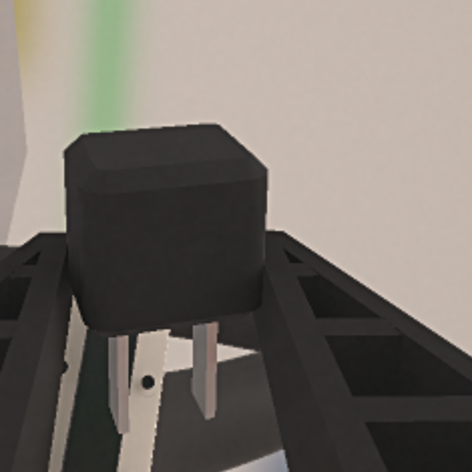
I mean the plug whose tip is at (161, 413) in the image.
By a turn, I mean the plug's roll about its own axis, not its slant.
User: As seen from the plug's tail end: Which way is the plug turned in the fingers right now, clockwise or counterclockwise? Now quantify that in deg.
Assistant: Counterclockwise, 14°
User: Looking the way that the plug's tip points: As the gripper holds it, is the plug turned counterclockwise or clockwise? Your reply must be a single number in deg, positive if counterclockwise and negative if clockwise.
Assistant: 14
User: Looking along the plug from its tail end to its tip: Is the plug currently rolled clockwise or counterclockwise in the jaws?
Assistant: Counterclockwise
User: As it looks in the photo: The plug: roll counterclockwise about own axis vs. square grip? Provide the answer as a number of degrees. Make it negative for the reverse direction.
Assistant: 14
